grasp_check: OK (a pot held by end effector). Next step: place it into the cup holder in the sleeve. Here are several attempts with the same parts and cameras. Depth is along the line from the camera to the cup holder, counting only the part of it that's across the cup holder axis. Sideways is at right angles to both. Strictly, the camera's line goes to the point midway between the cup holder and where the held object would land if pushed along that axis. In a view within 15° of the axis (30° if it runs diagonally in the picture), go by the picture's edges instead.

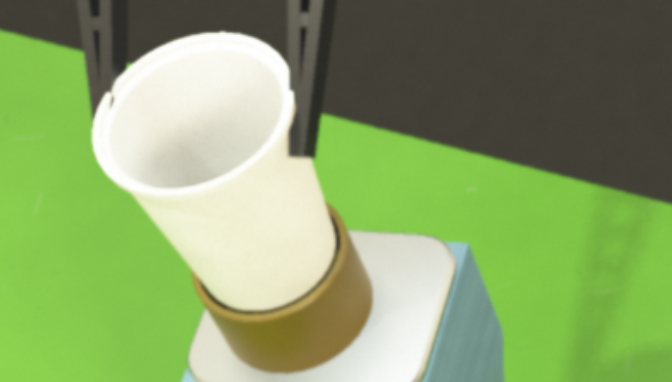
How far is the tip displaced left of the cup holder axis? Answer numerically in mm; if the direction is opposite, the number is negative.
0.0
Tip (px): (268, 253)
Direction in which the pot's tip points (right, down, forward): [0.19, 0.53, 0.83]

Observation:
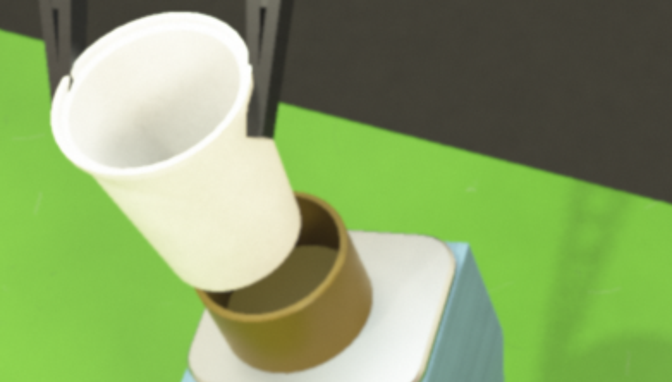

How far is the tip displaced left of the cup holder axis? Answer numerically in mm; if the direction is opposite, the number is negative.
4.8
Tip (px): (233, 233)
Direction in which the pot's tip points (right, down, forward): [0.20, 0.53, 0.83]

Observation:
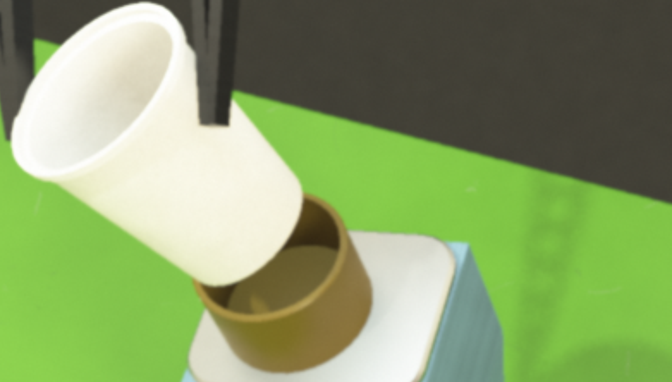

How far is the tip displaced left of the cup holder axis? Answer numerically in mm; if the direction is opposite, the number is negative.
1.9
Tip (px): (243, 225)
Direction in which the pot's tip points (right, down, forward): [0.49, 0.50, 0.71]

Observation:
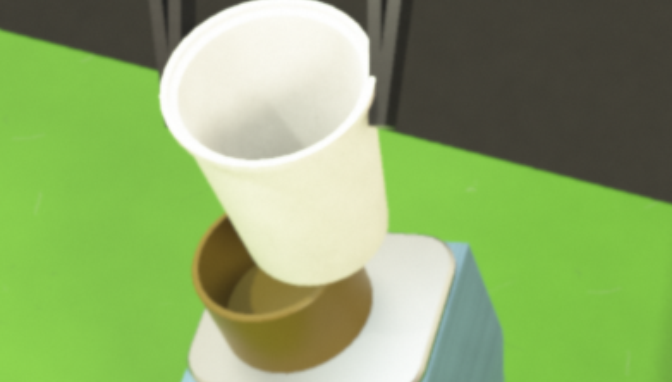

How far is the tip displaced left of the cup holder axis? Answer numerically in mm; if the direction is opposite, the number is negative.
-12.7
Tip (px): (317, 226)
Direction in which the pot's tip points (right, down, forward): [0.08, 0.51, 0.85]
